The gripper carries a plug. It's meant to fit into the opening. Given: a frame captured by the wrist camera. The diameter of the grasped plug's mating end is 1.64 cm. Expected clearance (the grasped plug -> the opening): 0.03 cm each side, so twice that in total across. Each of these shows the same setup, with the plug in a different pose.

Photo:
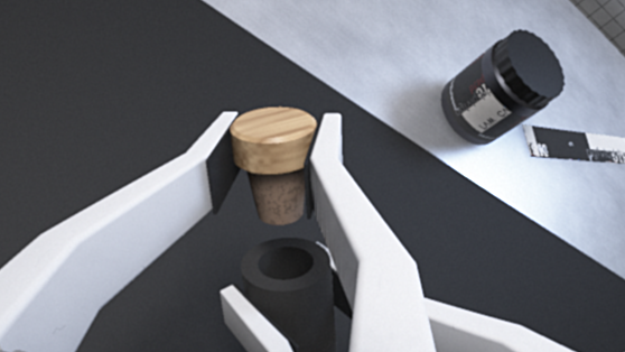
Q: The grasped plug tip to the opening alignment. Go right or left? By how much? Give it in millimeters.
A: 0.0 mm
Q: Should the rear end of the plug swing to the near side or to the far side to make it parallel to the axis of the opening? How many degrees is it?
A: 0 deg
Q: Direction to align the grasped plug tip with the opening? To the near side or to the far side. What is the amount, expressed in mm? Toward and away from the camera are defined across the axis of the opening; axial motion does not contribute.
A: 0.0 mm
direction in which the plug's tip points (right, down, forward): [-0.02, 0.93, 0.35]

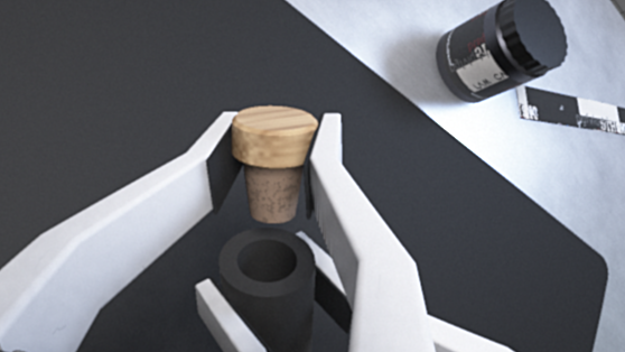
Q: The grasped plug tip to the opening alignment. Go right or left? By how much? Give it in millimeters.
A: 1.8 mm left
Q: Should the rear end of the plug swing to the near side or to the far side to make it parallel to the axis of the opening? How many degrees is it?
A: 14 deg to the near side
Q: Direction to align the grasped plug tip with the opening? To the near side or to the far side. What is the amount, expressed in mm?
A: 9.4 mm to the near side
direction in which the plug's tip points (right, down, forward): [-0.10, 0.96, 0.27]

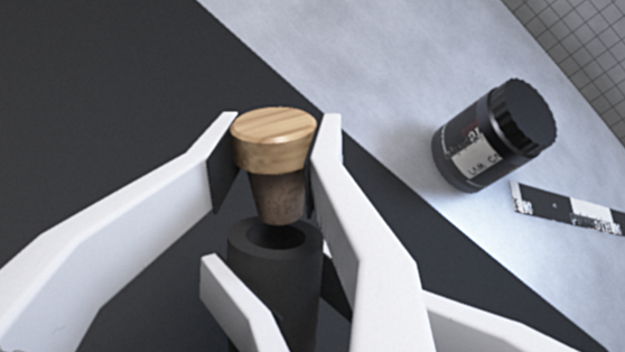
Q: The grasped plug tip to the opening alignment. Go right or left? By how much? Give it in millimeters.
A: 1.0 mm left
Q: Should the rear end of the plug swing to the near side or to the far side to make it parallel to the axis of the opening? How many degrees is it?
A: 7 deg to the far side
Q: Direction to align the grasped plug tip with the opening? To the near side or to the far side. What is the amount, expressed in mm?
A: 5.4 mm to the near side
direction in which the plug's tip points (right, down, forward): [-0.02, 0.93, 0.35]

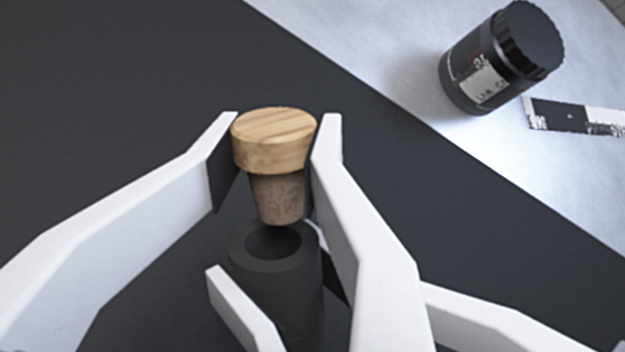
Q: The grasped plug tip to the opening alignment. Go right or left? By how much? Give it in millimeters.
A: 3.1 mm left
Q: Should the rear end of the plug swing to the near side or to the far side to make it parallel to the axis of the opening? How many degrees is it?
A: 3 deg to the near side
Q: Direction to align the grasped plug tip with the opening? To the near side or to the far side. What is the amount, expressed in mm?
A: 2.1 mm to the near side
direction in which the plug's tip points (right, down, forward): [-0.02, 0.93, 0.35]

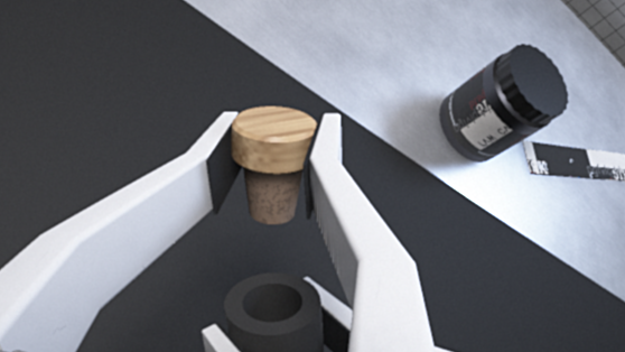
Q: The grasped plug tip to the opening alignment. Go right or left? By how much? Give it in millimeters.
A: 2.2 mm left
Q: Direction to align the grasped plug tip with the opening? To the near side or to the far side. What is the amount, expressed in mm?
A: 15.8 mm to the near side
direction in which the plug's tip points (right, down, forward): [-0.12, 0.94, 0.33]

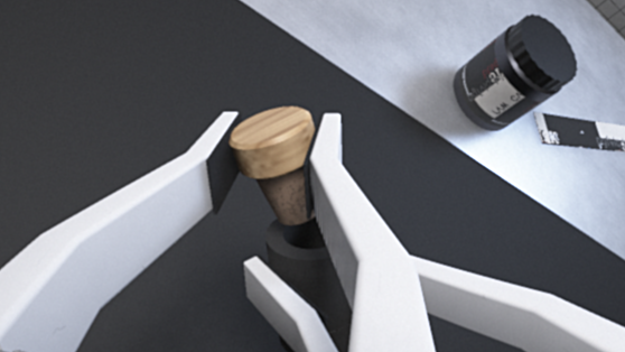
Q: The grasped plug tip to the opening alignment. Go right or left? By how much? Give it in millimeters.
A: 3.1 mm right
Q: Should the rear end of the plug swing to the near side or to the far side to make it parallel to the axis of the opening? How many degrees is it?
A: 0 deg
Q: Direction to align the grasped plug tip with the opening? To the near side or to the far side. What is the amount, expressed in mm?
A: 0.7 mm to the far side
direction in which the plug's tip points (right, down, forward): [0.21, 0.90, 0.39]

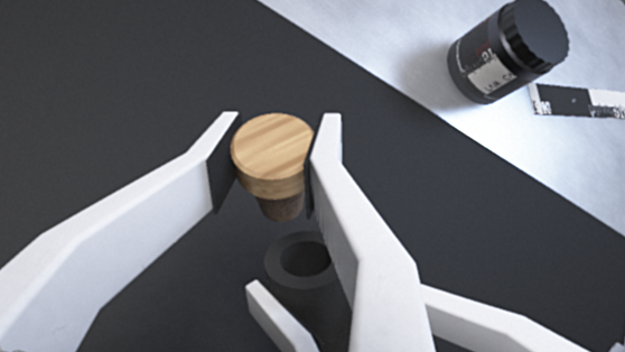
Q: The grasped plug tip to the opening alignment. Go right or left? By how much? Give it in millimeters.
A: 5.4 mm right
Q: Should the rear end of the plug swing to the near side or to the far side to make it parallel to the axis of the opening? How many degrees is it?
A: 17 deg to the far side
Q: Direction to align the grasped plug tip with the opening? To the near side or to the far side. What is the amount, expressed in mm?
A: 1.6 mm to the near side
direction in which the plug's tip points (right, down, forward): [-0.08, 0.71, 0.70]

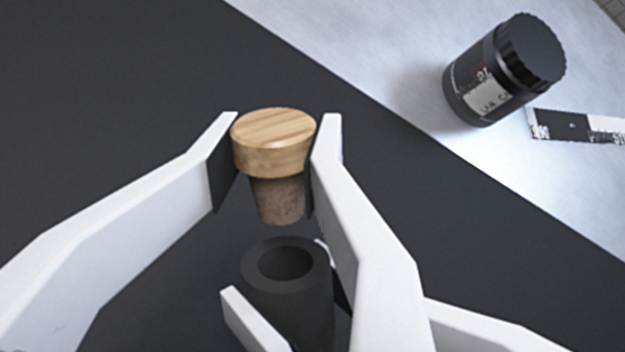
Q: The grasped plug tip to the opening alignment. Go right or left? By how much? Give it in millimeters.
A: 0.5 mm left
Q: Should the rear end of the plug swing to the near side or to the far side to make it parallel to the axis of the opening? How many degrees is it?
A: 0 deg
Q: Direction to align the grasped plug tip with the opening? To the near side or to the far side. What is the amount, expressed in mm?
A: 2.5 mm to the near side
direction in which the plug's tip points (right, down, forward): [-0.02, 0.92, 0.40]
